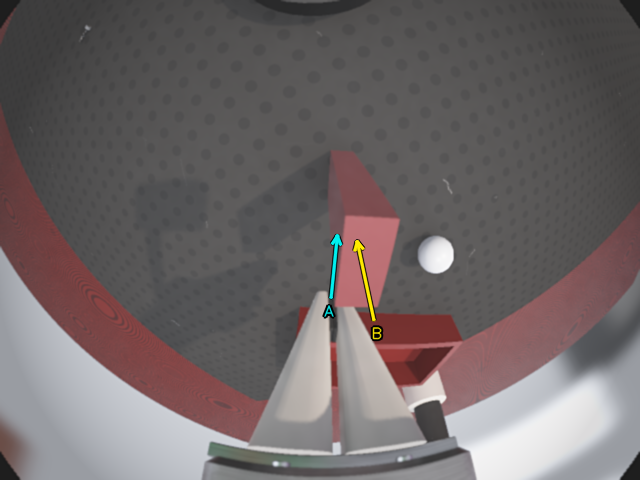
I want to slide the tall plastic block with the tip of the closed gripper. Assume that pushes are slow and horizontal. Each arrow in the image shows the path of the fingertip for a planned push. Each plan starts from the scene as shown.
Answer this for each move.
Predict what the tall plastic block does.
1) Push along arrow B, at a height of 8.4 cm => It starts to tip over.
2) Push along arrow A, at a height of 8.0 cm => It starts to tip over.
